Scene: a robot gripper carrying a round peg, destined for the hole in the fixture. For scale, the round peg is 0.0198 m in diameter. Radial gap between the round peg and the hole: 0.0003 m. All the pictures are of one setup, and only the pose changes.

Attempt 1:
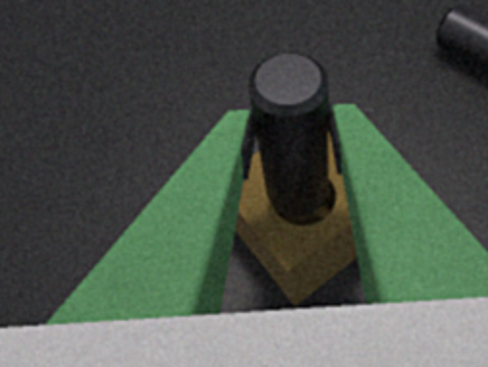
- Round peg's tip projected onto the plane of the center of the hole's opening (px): [298, 192]
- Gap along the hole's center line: 1.2 mm

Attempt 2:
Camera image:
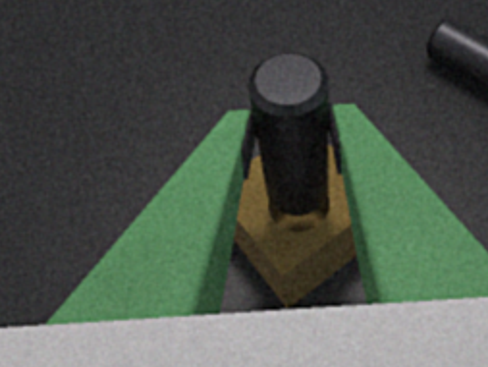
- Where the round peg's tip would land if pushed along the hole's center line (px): [298, 202]
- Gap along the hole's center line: 8.2 mm

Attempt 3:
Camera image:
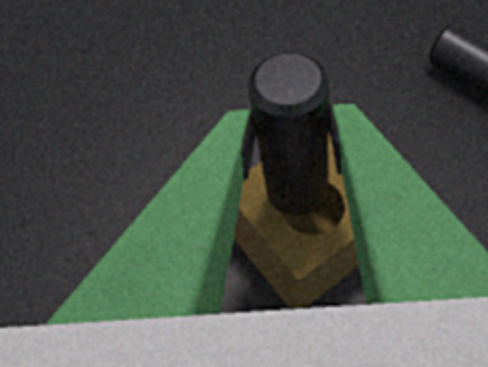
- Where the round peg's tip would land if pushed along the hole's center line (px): [297, 196]
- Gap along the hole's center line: 3.5 mm

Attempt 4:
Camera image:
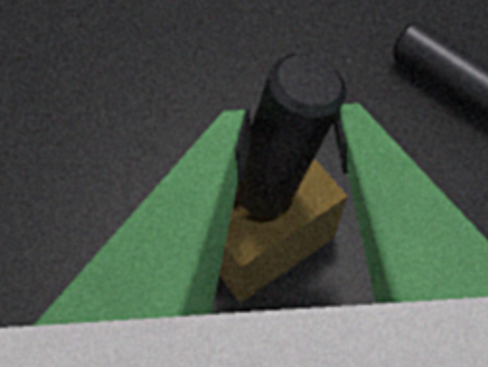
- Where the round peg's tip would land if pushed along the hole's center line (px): [261, 193]
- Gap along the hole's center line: 1.7 mm

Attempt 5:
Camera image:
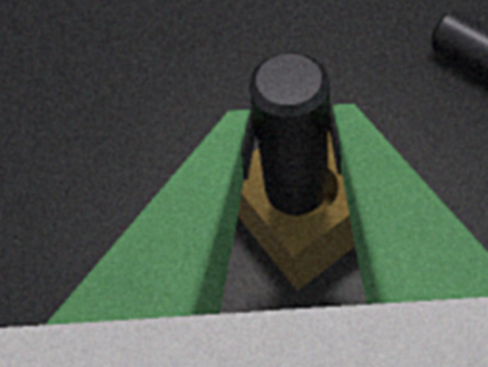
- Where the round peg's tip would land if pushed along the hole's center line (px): [298, 206]
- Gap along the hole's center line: 10.6 mm

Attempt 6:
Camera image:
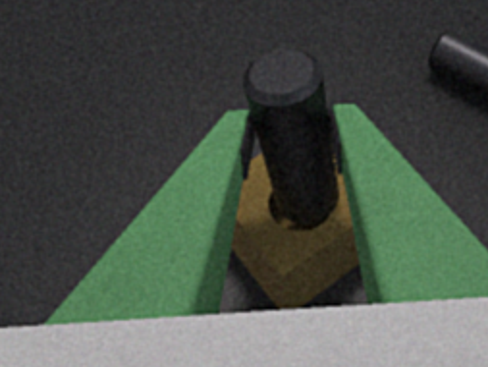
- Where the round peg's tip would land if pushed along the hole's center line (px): [308, 202]
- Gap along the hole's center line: 1.1 mm

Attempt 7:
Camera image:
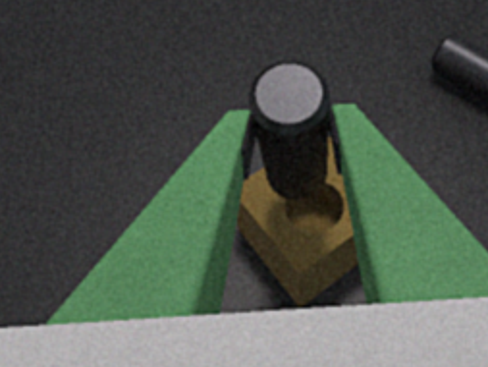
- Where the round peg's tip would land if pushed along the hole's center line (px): [297, 199]
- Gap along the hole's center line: 17.2 mm

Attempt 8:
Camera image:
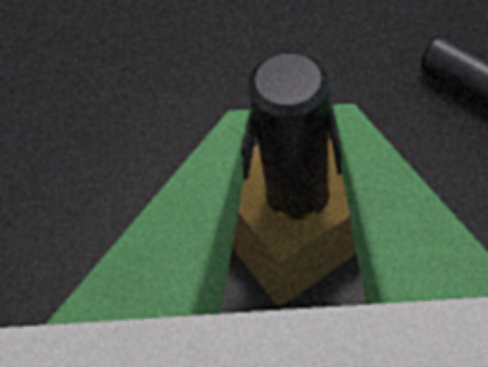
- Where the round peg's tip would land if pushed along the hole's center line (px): [297, 192]
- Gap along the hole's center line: 1.2 mm
